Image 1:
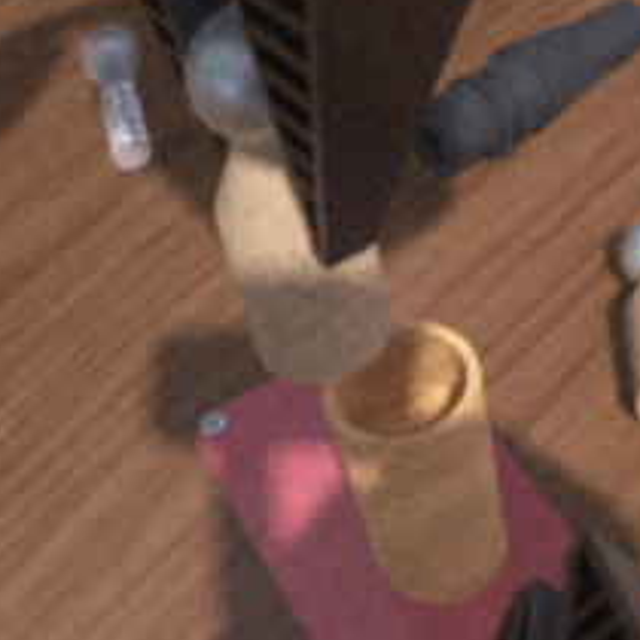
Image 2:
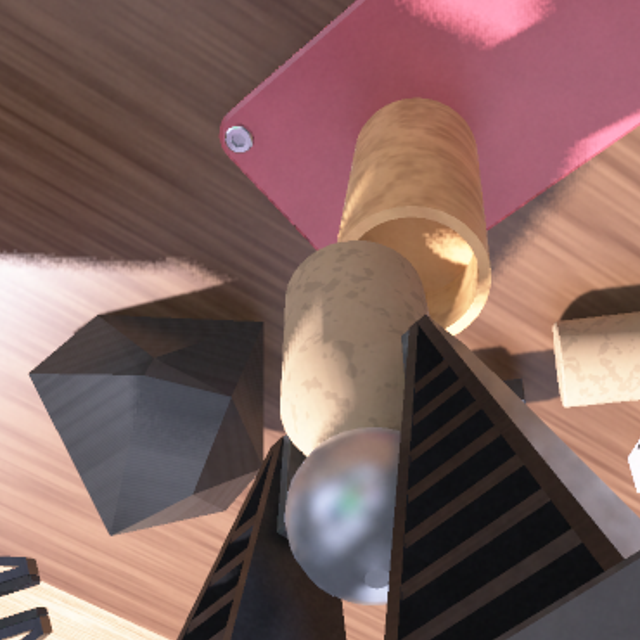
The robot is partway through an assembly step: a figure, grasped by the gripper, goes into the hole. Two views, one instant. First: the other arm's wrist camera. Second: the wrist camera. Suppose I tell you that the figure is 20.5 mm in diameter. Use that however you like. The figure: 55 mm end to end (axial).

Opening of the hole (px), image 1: [400, 381]
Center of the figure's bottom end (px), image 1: [324, 337]
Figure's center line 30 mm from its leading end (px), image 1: [282, 173]
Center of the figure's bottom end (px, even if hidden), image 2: [355, 302]
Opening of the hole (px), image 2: [411, 279]
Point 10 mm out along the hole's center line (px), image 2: [409, 309]
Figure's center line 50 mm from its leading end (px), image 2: [374, 542]
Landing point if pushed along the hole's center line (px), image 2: [363, 240]
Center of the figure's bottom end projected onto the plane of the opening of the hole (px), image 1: [350, 418]
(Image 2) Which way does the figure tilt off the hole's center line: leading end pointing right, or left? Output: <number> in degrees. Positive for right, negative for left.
-6
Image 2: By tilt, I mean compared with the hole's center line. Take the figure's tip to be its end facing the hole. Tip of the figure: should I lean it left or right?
Right.
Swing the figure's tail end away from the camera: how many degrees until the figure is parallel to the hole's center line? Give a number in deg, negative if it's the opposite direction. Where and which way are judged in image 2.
1
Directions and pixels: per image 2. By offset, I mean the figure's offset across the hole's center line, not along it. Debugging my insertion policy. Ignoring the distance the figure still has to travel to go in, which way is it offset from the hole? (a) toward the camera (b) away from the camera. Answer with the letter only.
a
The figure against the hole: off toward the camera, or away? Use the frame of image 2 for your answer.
toward the camera
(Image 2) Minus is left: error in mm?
-8 mm
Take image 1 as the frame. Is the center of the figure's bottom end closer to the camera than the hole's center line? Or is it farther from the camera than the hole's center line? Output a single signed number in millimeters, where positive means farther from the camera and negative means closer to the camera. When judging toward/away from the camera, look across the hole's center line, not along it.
-5
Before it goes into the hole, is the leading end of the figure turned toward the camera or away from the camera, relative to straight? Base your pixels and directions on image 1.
toward
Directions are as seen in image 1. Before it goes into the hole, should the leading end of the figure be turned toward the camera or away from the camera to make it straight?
away
